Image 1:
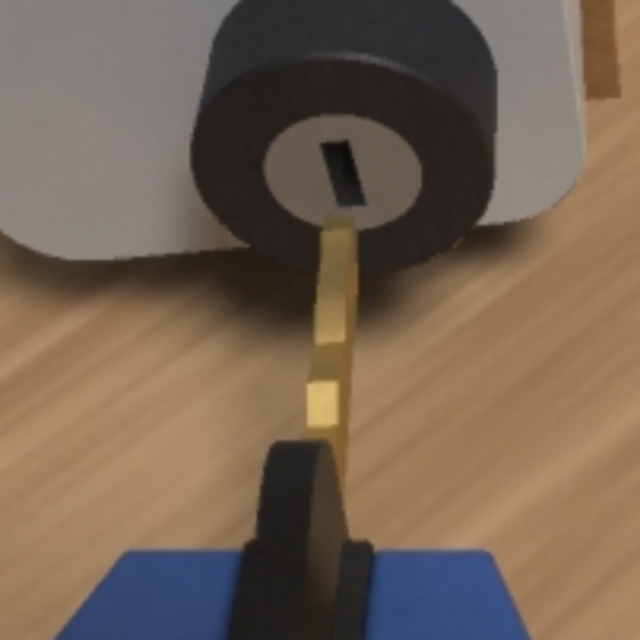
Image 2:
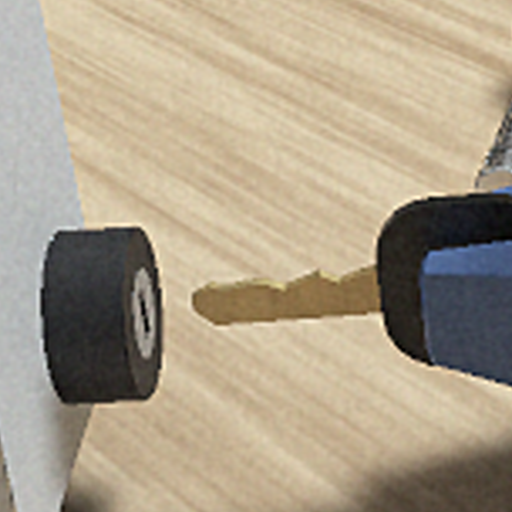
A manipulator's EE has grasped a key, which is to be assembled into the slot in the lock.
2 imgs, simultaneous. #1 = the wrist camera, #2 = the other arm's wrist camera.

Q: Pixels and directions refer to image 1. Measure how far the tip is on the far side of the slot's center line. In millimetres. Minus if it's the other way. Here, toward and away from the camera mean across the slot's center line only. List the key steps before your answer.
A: Image 1: tip at (341, 226), slot at (343, 174)
Image 2: tip at (193, 301), slot at (144, 313)
Let g be the gap along the axis, d the offset away from image 1's camera, and s the offset to the right in image 1
s ≈ 0.3 mm
In image 1 it looks 4.2 mm out along the axis: 0.68 g + 0.73 d = 4.2
In image 2 it looks 7.4 mm out along the axis: 0.97 g + 0.06 d + 0.22 s = 7.4
Solving: g = 7.6 mm, d = -1.4 mm
=> -1.4

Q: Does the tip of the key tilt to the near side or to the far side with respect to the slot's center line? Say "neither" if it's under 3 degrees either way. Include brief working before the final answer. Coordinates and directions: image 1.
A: Tip at (341, 226)
30 mm back along its center line: (318, 531)
If it were straight, that would be at (305, 535)
The difference has a component of 4.2 px to the near side
At about 8.41 px/mm, that's 4.2 / 8.41 = 0.5 mm
Its back end leans asin(0.5 / 30) = 1° that way, so its tip points to the far side
=> neither

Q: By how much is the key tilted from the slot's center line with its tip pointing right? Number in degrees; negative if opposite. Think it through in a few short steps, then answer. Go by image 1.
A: Tip at (341, 226)
30 mm back along its center line: (318, 531)
If it were straight, that would be at (305, 535)
The difference has a component of 12.6 px right
At about 14.84 px/mm, that's 12.6 / 14.84 = 0.8 mm
Its back end leans asin(0.8 / 30) = 2° that way, so its tip points left
=> -2
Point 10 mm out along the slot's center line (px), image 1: (333, 257)
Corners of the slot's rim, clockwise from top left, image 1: (319, 142), (348, 139), (367, 205), (338, 207)
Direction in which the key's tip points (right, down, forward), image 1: [-0.06, -0.69, 0.72]
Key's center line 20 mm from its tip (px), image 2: (326, 291)
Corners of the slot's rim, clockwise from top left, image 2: (141, 286), (149, 330), (146, 340), (138, 295)
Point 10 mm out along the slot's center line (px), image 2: (209, 310)
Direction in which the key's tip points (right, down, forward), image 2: [-0.98, 0.08, 0.20]
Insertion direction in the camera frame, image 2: [-0.97, 0.06, 0.22]
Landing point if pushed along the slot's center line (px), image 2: (143, 304)
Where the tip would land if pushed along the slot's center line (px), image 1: (348, 163)
